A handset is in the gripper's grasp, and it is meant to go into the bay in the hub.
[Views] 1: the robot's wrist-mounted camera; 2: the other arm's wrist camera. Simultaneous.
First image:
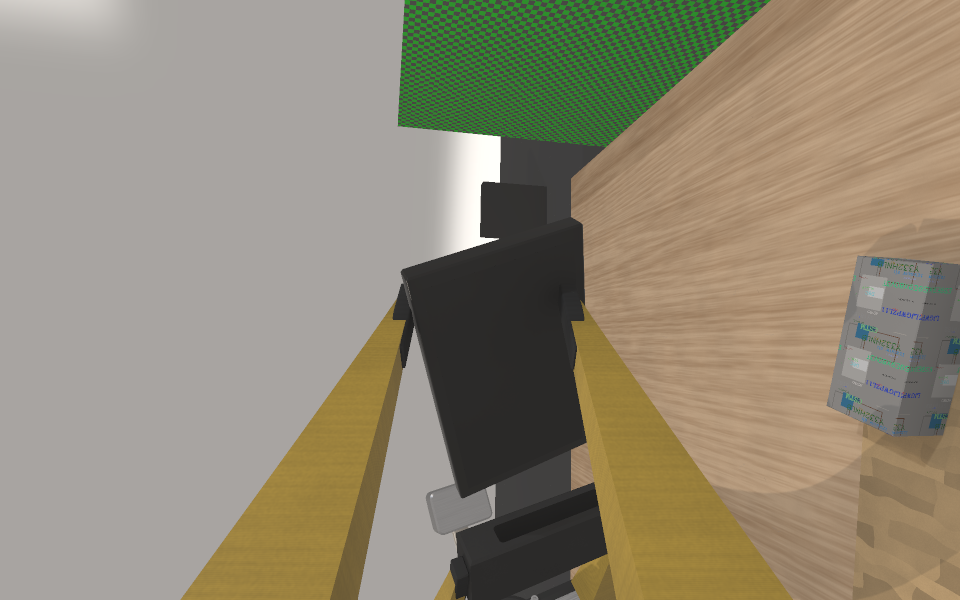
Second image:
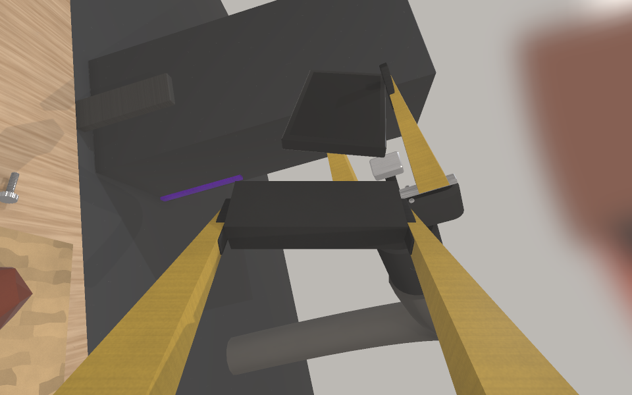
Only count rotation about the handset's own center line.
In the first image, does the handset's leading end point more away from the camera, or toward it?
Away
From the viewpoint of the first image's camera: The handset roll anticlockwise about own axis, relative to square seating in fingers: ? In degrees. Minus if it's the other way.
24
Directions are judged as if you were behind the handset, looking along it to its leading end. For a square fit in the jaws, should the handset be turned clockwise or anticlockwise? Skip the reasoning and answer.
Clockwise
